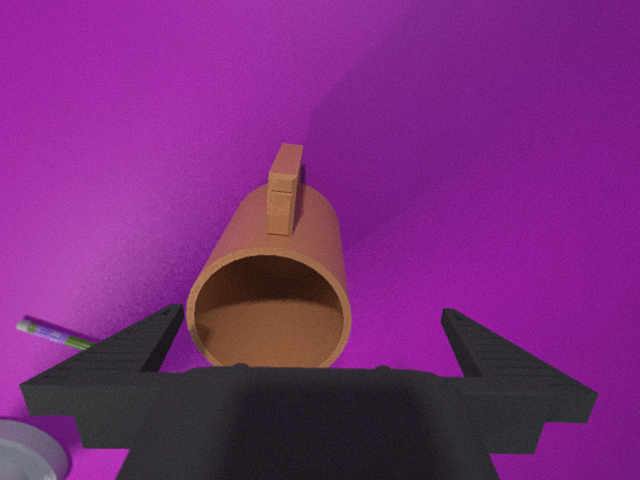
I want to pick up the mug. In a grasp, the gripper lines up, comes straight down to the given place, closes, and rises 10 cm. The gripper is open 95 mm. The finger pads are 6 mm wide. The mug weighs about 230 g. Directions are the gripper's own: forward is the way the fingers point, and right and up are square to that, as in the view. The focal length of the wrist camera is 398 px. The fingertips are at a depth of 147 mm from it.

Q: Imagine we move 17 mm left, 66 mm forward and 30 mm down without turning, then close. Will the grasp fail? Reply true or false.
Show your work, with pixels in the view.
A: Open fingertips: (195, 289) and (367, 292)
Their height above the table: 63 mm
Way in: clear.
The fingers overlap it by 41 mm from their tips.
Width at the pads: 72 mm
Once gripped, the pads press on it about 10° from head-on.
Weight: about 230 g
Center of mass: (281, 253), 14 mm horizontally from the middle of where it's gripped
The pads can hold that.
Answer: false
